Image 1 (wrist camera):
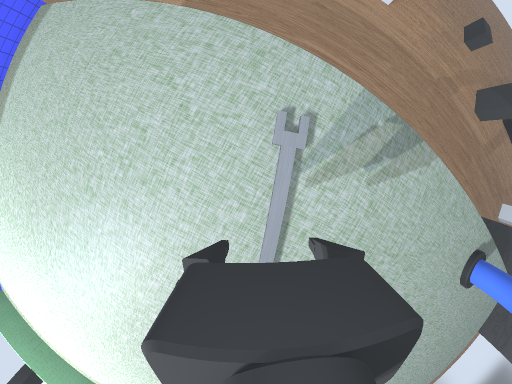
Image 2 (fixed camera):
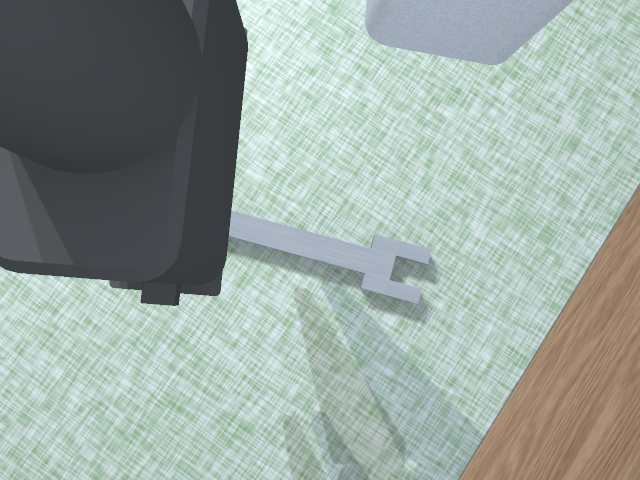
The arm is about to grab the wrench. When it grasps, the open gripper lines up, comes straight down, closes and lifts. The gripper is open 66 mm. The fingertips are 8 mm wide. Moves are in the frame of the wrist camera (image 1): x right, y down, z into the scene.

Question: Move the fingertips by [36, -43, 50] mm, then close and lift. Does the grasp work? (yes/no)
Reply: yes

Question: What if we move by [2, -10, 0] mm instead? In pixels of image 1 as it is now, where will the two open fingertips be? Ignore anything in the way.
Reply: [231, 232] and [311, 229]

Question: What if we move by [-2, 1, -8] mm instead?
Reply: [225, 248] and [308, 245]

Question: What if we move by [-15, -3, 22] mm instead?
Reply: [216, 235] and [287, 234]

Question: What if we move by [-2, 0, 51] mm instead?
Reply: [232, 232] and [294, 230]

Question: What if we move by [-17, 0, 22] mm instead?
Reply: [214, 237] and [285, 236]

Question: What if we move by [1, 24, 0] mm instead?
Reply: [231, 270] and [308, 268]

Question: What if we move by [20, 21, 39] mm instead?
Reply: [254, 254] and [316, 251]
